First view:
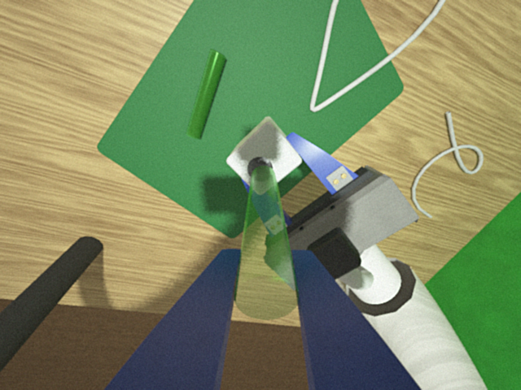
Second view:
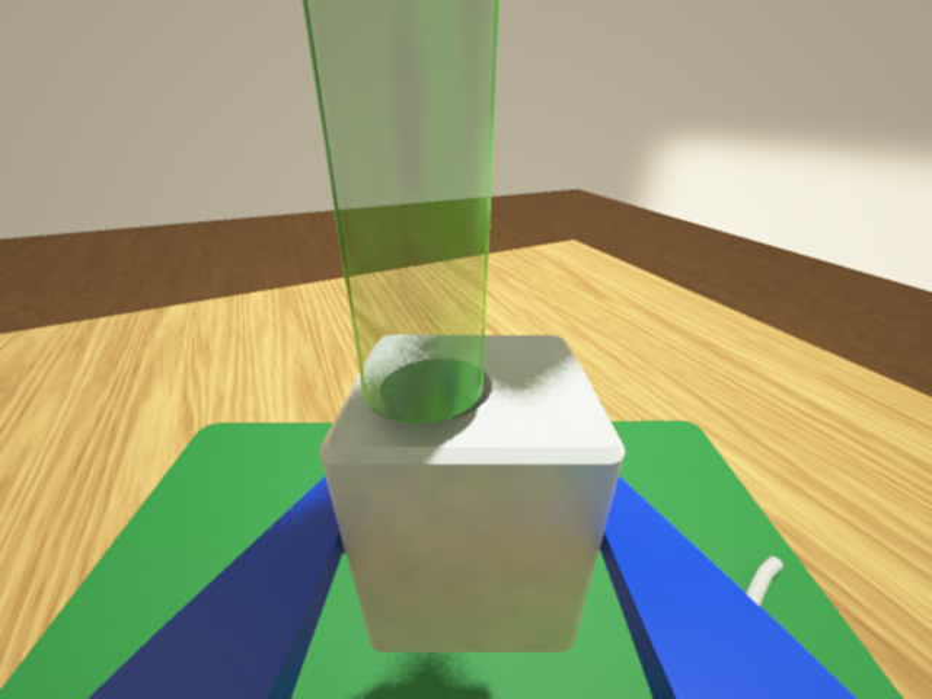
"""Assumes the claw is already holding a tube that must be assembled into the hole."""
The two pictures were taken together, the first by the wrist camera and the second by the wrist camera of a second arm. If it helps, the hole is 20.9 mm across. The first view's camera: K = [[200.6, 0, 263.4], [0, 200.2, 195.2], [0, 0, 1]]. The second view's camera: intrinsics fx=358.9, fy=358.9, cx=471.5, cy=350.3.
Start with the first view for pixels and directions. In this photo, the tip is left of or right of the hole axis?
right
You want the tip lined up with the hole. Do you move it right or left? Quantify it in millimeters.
3 mm left
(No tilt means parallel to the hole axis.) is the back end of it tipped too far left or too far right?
right
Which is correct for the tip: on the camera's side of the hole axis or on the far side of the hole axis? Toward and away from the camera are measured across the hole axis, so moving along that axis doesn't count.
far side
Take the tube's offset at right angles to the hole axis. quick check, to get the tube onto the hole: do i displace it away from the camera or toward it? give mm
toward the camera, 5 mm
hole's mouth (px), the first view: [260, 169]
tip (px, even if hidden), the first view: [263, 177]
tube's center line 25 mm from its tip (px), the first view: [263, 189]
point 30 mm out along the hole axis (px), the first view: [258, 183]
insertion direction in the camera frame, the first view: [0.02, -0.43, 0.90]
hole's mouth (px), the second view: [436, 385]
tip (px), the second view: [424, 388]
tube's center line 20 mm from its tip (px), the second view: [417, 273]
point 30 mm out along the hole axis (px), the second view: [427, 216]
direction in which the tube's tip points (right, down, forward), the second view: [-0.02, 0.87, 0.48]
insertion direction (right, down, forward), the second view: [0.00, 0.88, 0.47]
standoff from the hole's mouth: 3 mm
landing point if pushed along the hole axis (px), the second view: [425, 404]
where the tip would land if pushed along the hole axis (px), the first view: [263, 175]
